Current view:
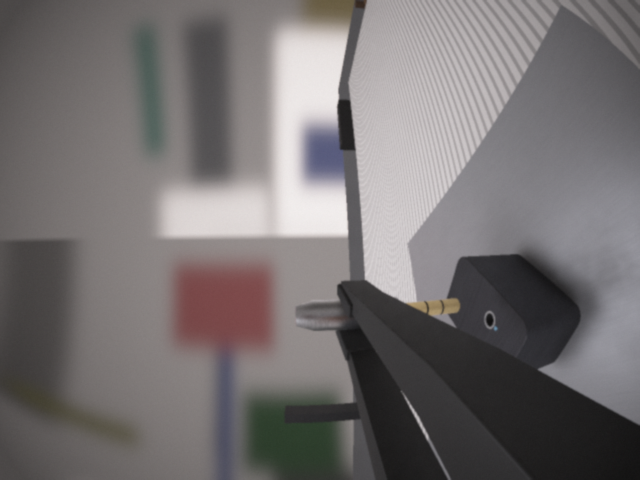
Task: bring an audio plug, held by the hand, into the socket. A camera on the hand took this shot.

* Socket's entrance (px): (489, 319)
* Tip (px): (457, 305)
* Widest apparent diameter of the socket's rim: 14 px
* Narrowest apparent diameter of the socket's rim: 8 px
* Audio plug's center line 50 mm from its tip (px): (347, 314)
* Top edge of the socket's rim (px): (489, 313)
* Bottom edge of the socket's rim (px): (490, 326)
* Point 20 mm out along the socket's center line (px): (456, 325)
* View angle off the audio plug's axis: 56°
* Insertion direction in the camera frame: [1.00, -0.01, 0.07]
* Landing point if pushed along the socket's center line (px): (494, 300)
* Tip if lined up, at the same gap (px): (453, 326)
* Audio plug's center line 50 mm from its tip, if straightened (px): (346, 314)
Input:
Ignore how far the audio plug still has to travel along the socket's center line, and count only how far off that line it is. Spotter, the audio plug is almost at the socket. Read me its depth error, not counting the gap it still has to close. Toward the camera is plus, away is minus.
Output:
+5.0 mm
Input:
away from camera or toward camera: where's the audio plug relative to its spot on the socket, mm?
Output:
toward camera, 5.0 mm
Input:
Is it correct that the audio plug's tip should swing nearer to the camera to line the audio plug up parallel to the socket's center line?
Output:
Yes
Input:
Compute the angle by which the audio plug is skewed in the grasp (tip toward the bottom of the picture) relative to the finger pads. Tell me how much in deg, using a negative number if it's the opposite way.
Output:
0
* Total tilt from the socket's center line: 2°
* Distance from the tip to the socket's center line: 10.4 mm
